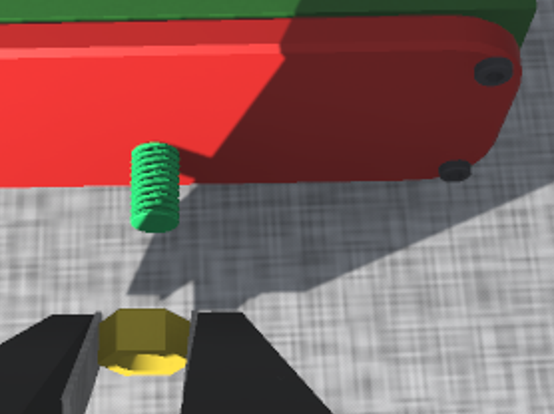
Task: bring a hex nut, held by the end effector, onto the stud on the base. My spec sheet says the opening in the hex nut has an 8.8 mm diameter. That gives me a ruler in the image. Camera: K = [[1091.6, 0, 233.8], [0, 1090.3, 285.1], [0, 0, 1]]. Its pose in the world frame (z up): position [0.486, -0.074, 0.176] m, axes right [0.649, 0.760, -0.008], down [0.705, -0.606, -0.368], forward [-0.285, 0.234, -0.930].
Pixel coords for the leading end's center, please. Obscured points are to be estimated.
(145, 321)
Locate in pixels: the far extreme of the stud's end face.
(154, 233)
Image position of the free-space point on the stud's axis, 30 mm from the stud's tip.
(152, 407)
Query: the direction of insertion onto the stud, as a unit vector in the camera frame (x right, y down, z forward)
[-0.02, -0.93, 0.37]
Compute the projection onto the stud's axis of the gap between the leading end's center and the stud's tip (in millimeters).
14.7 mm
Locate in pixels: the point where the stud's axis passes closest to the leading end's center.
(153, 311)
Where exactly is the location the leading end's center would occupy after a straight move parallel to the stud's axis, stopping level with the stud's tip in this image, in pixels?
(146, 236)
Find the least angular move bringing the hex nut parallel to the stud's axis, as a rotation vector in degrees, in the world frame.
[0, 0, 0]
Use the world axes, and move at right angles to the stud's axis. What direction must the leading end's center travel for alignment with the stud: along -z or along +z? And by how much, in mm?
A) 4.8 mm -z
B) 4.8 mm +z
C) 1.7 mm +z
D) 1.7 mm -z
B
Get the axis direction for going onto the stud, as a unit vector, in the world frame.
[-0.77, 0.64, 0.00]
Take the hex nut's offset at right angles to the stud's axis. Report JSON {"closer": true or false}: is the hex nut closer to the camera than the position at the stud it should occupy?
{"closer": false}
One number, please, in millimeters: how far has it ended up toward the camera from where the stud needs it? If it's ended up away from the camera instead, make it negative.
-4.9 mm
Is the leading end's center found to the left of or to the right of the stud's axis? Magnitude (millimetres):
left, 1.4 mm
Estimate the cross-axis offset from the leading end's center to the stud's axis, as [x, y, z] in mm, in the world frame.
[1.1, 1.4, 4.8]
